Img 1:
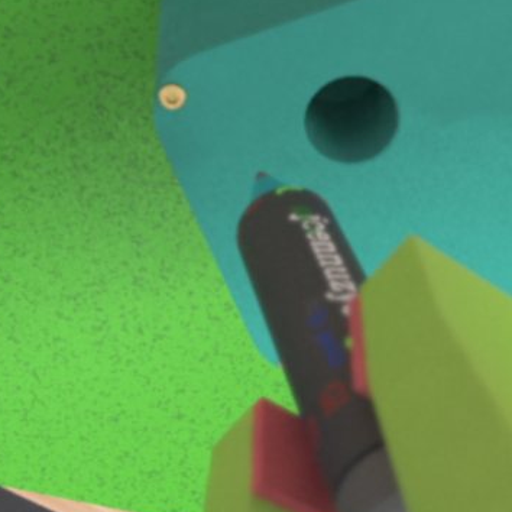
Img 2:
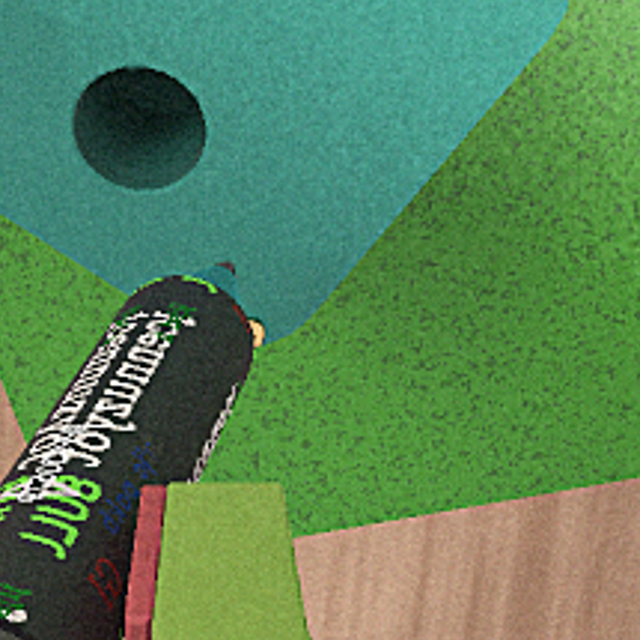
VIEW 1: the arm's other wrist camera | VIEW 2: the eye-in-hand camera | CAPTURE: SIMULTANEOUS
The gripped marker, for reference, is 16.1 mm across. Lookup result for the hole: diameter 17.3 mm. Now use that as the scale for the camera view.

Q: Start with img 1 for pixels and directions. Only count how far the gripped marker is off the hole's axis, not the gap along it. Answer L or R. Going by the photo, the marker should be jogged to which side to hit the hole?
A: R
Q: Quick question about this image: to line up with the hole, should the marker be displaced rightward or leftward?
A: It should be displaced rightward.
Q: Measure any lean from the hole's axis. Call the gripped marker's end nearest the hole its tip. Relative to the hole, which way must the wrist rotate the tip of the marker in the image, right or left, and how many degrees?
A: Right, 9 degrees
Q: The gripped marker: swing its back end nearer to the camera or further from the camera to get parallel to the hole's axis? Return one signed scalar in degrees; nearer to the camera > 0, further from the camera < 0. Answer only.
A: -2
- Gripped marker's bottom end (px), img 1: [260, 175]
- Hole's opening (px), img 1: [351, 121]
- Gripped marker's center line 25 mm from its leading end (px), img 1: [291, 244]
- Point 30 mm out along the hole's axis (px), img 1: [371, 206]
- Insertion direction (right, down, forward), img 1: [-0.11, -0.63, 0.77]
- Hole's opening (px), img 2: [139, 131]
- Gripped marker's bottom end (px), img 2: [228, 266]
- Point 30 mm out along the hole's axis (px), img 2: [101, 240]
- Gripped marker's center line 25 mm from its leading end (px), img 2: [176, 356]
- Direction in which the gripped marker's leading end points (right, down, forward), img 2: [0.19, -0.38, 0.91]
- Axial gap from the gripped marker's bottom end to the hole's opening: 13 mm
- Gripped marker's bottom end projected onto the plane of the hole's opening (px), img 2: [237, 218]
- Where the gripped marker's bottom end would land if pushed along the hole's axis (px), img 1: [257, 139]
